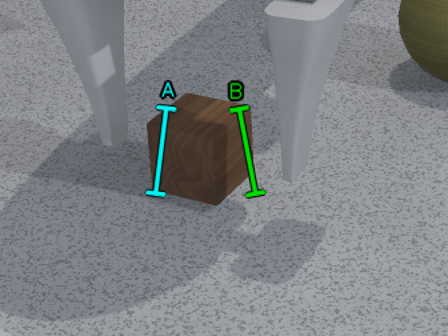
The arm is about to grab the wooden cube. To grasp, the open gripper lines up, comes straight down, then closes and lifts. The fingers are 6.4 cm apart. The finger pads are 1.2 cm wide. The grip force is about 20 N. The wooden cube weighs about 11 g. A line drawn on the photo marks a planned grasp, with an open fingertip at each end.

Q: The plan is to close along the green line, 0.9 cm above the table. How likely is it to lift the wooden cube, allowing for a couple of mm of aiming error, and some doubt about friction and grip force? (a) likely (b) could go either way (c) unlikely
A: c
